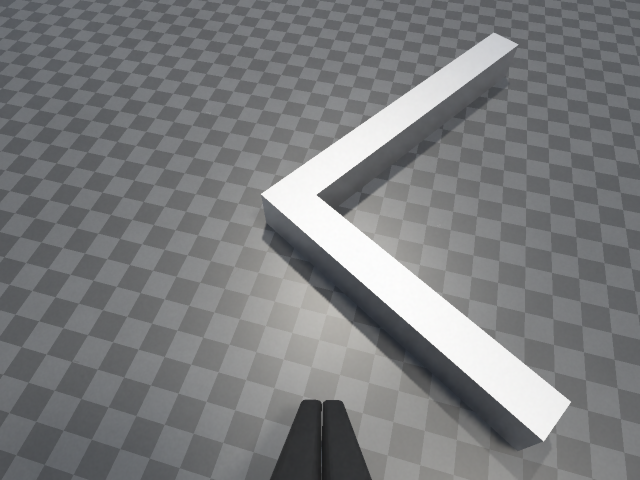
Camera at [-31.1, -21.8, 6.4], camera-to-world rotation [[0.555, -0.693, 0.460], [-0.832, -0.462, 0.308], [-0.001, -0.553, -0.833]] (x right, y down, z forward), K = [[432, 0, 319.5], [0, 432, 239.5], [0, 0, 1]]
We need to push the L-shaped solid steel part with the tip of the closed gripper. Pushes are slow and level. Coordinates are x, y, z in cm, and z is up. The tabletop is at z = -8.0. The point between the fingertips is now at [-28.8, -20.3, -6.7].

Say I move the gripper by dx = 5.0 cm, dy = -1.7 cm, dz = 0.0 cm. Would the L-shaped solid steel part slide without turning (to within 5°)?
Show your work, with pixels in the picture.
The push goes from [322, 412] to [449, 309].
In the picture, it goes mostly right.
The center of mass is at [405, 186]. Projected to the push's height, it's at [406, 179].
The push's line passes below the center of mass.
Pushing right, below the center of mass, turns it counterclockwise.
Answer: No

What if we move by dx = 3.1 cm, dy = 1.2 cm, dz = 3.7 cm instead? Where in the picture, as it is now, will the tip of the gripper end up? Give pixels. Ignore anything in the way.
[351, 250]
